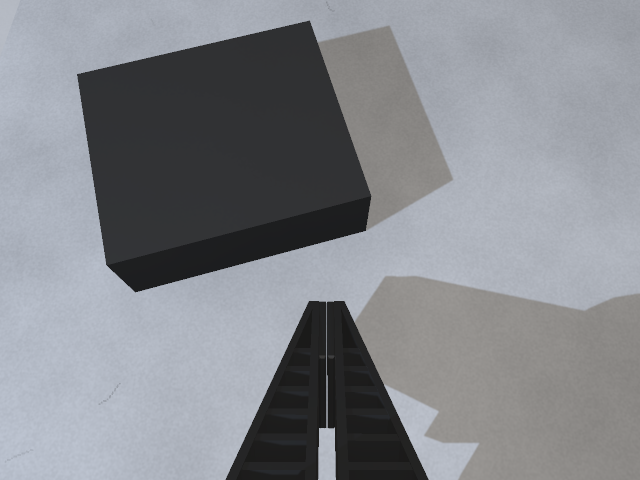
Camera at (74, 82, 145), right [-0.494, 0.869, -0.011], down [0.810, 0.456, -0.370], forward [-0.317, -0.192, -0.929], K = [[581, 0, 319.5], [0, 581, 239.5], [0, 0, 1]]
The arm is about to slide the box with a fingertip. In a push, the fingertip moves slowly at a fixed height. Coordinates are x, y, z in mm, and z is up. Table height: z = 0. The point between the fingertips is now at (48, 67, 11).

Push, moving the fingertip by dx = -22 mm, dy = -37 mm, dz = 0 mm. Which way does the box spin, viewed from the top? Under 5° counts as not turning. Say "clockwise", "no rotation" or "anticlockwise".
no rotation

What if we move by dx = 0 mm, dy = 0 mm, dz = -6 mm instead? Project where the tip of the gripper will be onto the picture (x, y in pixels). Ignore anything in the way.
(326, 339)

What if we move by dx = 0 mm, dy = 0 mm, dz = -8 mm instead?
(326, 341)
